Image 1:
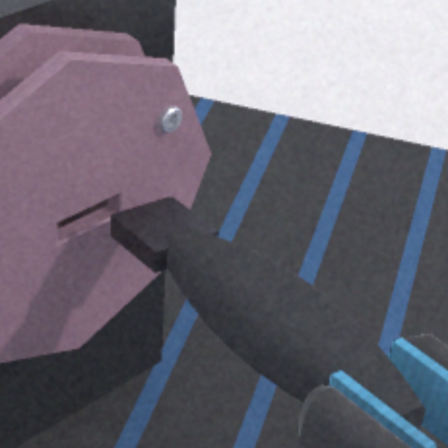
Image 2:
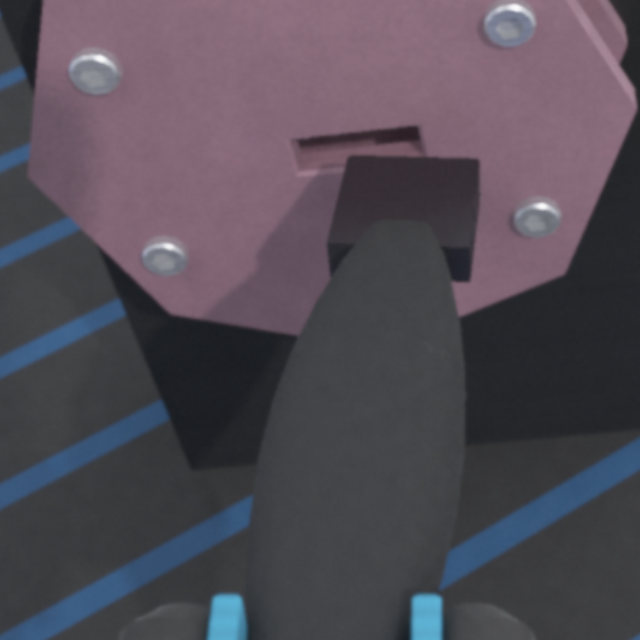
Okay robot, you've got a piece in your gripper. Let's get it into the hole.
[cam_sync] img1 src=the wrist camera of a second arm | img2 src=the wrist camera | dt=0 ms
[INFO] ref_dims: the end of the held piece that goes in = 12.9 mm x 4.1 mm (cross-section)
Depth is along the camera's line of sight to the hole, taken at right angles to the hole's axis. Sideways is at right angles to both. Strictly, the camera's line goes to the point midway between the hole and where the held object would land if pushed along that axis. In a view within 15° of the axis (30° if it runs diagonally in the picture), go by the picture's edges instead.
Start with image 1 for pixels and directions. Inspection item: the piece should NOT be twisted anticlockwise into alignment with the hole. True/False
False
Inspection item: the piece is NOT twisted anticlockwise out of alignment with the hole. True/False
True
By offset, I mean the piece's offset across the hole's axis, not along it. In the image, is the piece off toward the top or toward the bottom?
Top
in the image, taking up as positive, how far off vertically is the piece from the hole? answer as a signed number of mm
+6.0 mm
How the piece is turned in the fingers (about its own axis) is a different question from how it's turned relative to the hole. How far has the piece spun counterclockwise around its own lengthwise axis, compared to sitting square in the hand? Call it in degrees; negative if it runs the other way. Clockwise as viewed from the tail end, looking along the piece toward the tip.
2.0
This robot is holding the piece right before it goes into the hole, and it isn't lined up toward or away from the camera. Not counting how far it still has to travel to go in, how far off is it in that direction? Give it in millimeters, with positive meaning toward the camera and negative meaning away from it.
-2.5 mm
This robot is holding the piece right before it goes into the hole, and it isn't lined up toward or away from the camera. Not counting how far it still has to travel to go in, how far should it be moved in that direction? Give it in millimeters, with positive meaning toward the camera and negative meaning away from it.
+2.5 mm
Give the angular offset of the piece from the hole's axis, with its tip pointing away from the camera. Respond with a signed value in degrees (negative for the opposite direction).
7.0
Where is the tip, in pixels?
(140, 214)
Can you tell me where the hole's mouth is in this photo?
(89, 218)
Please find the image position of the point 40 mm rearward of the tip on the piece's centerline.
(291, 333)
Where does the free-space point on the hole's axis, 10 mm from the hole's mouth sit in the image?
(125, 247)
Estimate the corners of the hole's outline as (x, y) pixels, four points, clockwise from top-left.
(58, 223), (119, 194), (119, 214), (59, 243)
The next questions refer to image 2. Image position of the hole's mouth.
(357, 151)
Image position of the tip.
(415, 172)
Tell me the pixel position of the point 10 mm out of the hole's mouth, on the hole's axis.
(353, 218)
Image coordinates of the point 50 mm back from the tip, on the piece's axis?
(339, 588)
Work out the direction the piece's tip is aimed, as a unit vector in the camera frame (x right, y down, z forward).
[0.09, -0.61, 0.79]
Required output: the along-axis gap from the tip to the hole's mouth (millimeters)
6.2 mm
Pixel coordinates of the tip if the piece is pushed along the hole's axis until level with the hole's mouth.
(415, 132)
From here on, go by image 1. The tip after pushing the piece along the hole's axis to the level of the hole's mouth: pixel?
(118, 197)
